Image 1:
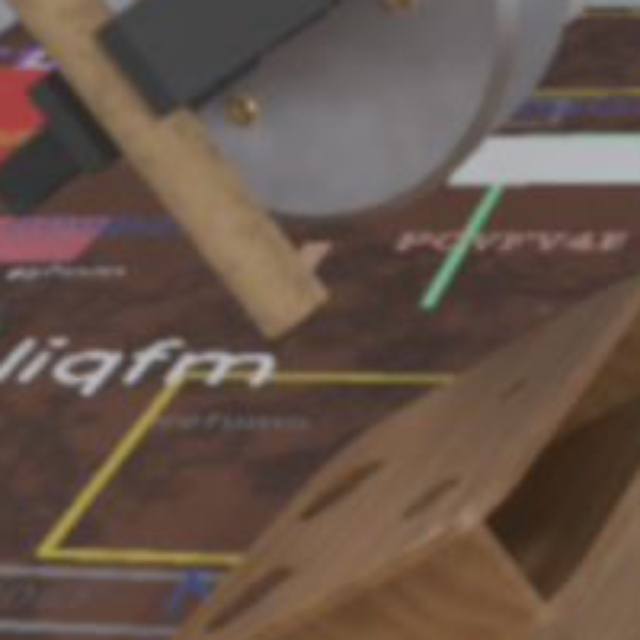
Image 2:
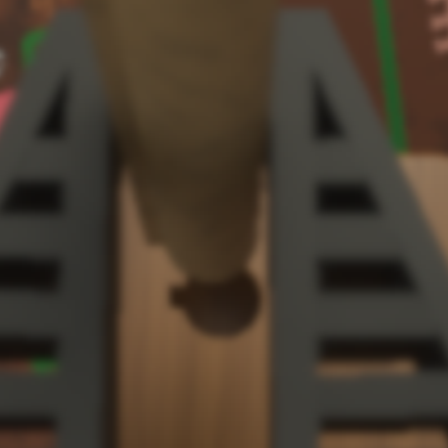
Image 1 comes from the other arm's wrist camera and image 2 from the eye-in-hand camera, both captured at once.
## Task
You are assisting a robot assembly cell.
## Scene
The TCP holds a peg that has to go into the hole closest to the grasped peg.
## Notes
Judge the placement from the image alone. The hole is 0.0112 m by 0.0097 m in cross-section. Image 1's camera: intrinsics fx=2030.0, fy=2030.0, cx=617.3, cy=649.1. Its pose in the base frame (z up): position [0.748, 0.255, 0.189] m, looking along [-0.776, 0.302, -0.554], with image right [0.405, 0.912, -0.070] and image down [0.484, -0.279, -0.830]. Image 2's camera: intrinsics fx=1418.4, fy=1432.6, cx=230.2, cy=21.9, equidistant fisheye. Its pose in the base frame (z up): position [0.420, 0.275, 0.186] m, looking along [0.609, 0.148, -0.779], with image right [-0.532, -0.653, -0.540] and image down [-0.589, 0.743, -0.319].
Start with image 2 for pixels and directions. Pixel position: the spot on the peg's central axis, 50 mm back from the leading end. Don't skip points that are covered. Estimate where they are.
(199, 61)
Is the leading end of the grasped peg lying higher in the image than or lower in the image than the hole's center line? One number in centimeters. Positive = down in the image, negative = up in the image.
-0.1
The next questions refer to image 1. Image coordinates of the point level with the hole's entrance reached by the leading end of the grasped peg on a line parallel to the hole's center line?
(431, 497)
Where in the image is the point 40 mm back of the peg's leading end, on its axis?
(106, 74)
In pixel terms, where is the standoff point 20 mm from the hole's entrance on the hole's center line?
(342, 386)
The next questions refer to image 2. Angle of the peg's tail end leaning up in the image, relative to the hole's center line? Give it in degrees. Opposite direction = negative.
0
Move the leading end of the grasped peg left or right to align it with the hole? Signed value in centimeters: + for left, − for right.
-0.1
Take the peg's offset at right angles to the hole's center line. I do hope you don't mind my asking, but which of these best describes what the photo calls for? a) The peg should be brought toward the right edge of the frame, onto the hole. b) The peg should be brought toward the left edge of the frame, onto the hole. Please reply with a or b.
a
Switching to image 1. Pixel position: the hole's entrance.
(428, 498)
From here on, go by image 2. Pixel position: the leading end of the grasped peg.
(210, 235)
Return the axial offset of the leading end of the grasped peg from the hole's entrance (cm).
3.1 cm
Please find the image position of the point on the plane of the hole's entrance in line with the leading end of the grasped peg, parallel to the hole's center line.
(214, 292)
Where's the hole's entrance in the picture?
(221, 297)
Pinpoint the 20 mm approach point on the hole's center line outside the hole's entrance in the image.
(220, 264)
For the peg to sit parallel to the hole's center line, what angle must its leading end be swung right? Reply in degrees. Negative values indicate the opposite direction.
0
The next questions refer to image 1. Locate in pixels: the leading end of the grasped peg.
(295, 320)
